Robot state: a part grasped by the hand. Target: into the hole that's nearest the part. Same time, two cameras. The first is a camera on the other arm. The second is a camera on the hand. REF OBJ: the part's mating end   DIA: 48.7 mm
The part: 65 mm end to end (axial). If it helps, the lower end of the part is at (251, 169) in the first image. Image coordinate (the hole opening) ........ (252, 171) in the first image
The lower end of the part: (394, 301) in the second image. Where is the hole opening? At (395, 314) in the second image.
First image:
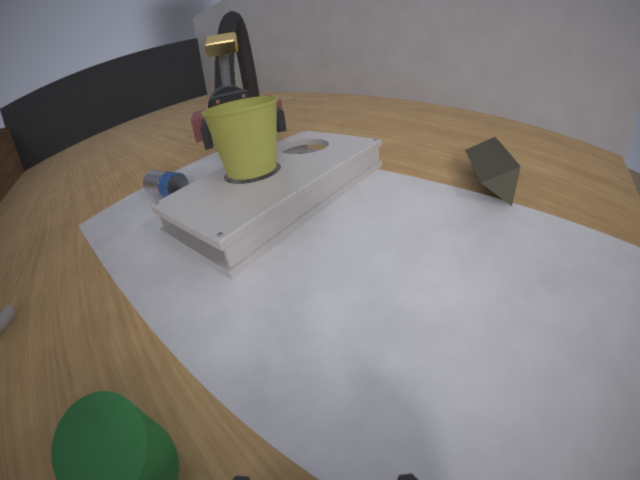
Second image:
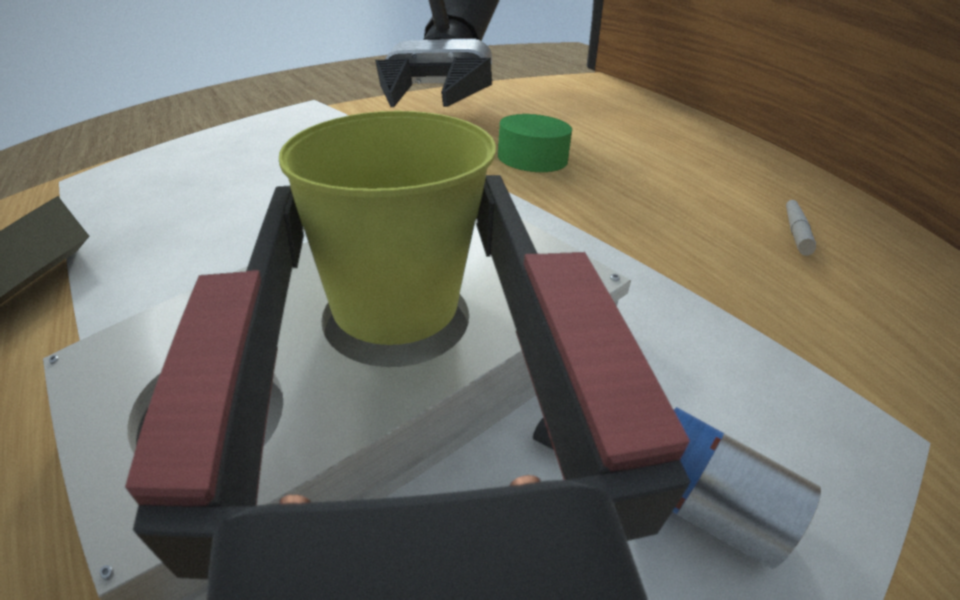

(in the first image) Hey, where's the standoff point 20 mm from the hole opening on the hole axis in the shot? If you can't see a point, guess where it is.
(248, 152)
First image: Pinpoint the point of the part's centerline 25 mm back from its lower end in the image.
(247, 144)
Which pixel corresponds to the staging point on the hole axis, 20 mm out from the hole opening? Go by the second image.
(392, 271)
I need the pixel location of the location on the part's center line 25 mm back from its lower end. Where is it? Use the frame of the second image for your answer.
(391, 247)
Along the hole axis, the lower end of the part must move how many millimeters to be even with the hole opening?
3.5 mm
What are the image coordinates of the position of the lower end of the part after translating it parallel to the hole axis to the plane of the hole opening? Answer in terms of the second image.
(394, 309)
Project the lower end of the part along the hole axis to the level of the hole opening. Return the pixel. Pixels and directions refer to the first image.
(252, 172)
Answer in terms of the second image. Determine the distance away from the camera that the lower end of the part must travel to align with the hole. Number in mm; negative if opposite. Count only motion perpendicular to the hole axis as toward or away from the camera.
-3.2
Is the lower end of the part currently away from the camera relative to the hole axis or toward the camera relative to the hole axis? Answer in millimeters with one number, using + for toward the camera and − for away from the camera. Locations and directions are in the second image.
-3.2
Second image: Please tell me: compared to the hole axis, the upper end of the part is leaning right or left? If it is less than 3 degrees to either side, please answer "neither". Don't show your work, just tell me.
neither
